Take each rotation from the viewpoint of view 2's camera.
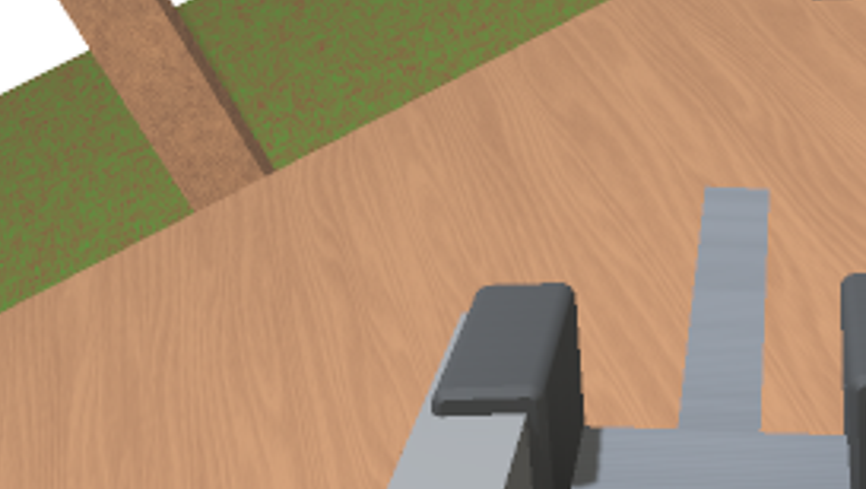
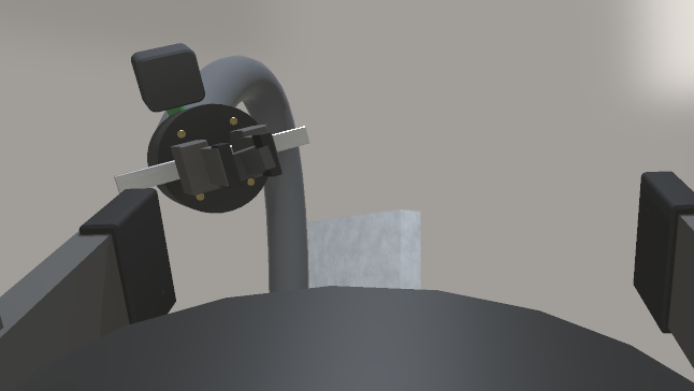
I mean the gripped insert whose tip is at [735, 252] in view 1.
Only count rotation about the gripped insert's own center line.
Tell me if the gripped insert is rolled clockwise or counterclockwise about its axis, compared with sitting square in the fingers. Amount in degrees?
4.3° counterclockwise
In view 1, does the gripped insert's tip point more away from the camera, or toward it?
Away
